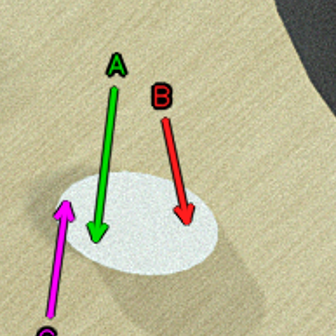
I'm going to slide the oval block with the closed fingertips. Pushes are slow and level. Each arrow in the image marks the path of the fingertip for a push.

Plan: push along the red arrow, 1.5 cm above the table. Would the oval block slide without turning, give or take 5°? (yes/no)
no
